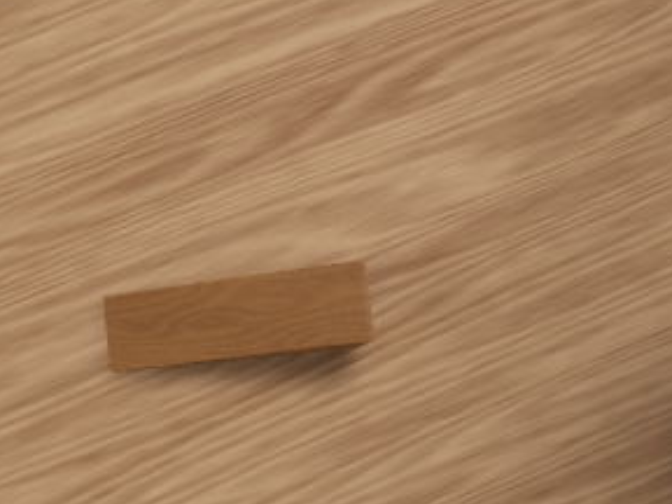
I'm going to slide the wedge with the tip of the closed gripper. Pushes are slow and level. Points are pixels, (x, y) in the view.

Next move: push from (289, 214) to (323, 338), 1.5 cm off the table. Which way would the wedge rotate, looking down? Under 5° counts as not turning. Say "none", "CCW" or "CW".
CW

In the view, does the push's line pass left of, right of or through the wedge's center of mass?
Right of it

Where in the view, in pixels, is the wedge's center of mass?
(267, 316)

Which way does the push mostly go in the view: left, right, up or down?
down
